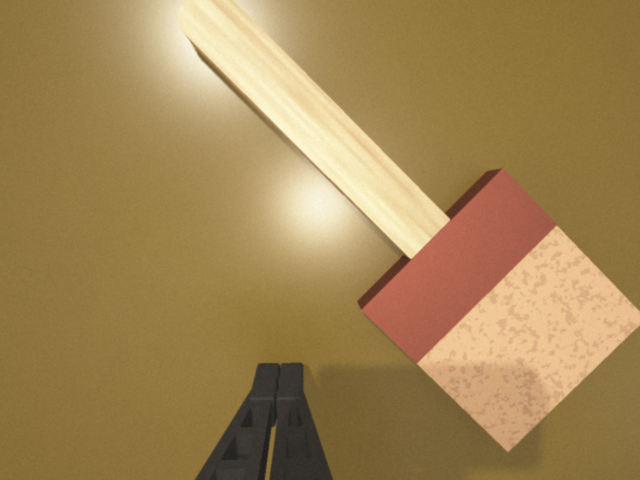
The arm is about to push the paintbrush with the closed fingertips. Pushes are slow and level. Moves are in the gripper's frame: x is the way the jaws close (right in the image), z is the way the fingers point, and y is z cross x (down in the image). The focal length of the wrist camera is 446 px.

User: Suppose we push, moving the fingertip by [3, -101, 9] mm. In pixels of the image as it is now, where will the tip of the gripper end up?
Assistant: [285, 69]

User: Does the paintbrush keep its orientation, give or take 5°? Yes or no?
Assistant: No
